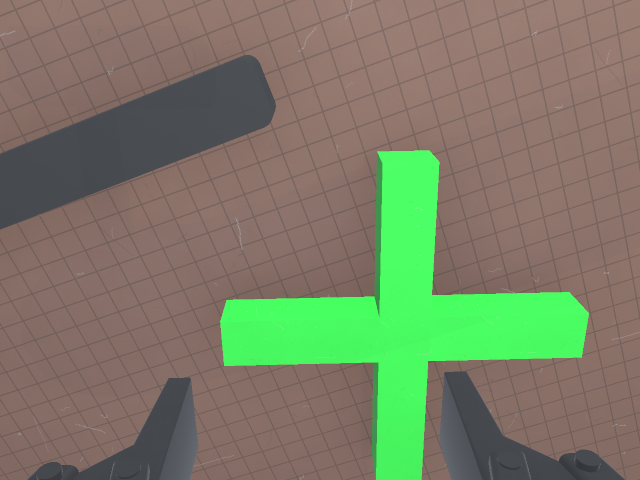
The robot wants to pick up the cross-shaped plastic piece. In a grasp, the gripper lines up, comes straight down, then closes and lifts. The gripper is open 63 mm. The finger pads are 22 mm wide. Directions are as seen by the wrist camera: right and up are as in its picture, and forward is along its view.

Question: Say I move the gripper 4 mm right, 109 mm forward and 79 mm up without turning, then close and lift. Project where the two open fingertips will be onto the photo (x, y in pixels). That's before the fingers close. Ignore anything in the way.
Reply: (256, 160) and (398, 157)

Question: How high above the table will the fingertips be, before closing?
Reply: 5 mm

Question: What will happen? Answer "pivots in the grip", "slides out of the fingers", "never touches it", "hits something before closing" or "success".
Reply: hits something before closing
